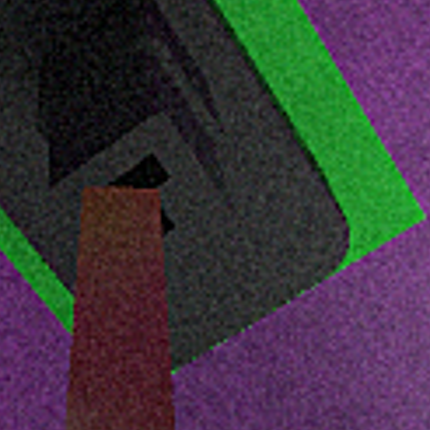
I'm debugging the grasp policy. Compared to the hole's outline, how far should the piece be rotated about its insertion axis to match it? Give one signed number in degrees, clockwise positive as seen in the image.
-37°

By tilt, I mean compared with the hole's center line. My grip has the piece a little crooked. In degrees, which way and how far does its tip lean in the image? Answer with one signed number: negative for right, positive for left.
-2°

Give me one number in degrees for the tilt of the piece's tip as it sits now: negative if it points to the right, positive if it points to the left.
-2°

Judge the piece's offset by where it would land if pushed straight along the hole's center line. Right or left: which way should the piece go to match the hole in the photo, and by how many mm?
Right, 3.4 mm

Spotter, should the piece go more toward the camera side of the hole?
No

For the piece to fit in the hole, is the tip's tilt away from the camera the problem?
Yes
